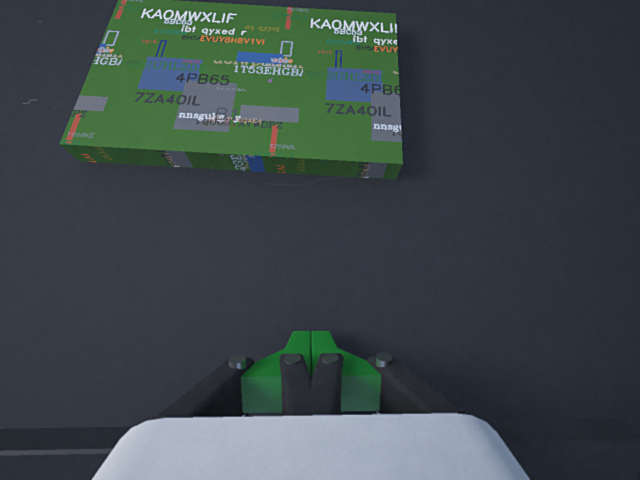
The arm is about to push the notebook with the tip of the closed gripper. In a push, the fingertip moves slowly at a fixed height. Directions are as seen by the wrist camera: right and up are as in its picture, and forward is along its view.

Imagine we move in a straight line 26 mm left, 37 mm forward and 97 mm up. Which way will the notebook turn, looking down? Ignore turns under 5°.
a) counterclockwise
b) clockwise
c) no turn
c

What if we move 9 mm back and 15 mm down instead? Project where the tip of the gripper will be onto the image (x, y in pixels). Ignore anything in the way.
(310, 402)

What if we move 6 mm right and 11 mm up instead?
(329, 314)
